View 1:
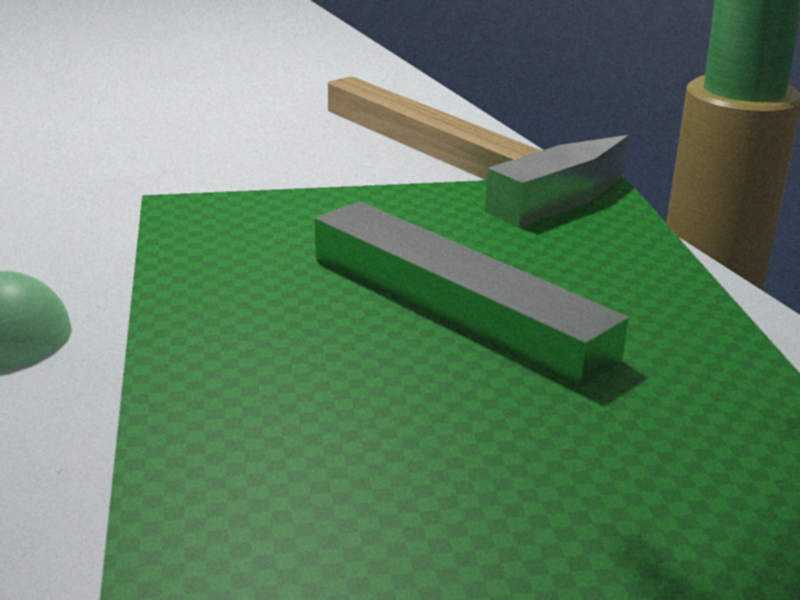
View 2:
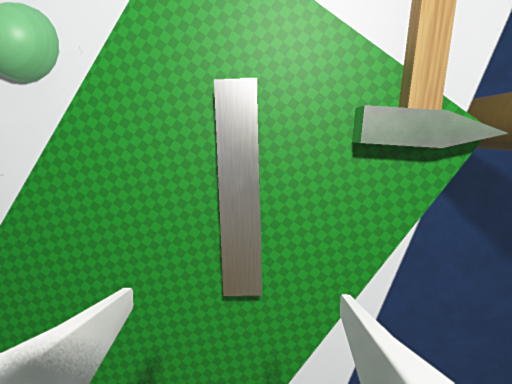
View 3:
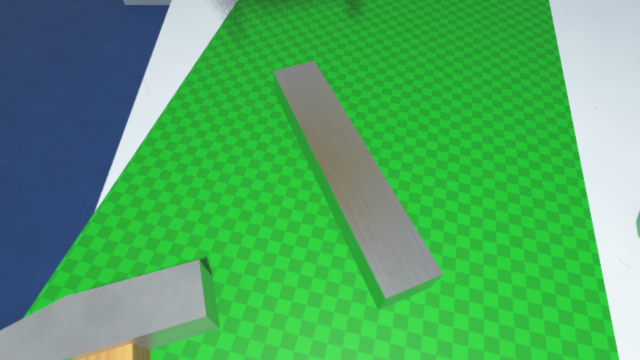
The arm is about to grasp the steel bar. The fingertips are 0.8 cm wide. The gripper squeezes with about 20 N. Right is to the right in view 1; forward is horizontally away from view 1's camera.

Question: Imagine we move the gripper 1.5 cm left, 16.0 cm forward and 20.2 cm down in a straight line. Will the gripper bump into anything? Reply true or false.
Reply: true
